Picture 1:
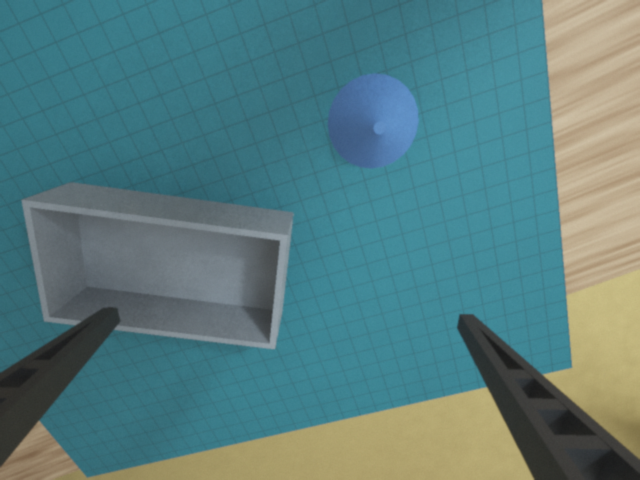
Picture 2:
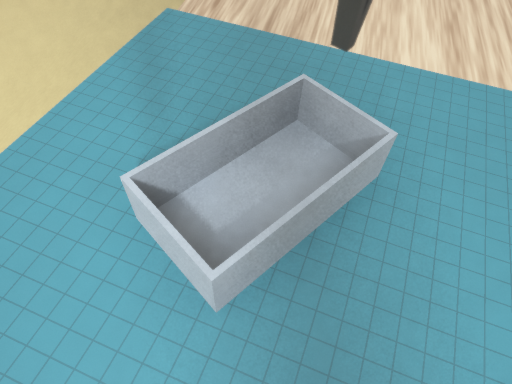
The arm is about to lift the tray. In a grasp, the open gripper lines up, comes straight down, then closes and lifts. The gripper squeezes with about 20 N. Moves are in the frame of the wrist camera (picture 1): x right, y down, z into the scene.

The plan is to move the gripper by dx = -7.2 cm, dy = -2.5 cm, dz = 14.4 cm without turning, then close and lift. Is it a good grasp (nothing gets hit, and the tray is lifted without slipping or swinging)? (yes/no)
no

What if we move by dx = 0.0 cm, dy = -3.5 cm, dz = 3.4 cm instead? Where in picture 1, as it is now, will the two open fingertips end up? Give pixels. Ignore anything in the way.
[168, 205] and [423, 209]

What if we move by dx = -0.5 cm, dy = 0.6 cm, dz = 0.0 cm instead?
[102, 334] and [441, 341]

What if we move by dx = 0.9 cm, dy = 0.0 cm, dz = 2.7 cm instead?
[184, 299] and [453, 304]

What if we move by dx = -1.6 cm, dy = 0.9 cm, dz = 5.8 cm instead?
[155, 308] and [374, 312]

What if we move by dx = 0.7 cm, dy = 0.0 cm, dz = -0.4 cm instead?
[135, 317] and [489, 324]

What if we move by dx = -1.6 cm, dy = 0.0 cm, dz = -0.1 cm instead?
[63, 315] and [404, 321]

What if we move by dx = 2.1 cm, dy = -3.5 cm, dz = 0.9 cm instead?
[201, 199] and [513, 204]
